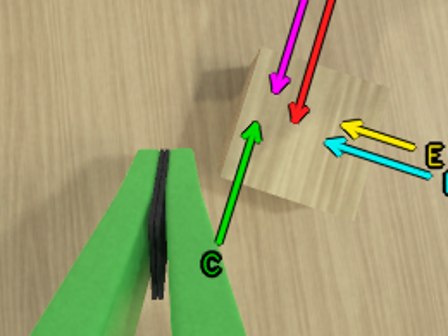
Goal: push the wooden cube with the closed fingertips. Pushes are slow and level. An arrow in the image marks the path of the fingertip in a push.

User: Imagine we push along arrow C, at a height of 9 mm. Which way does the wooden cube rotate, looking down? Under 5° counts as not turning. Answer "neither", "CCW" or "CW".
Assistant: CW
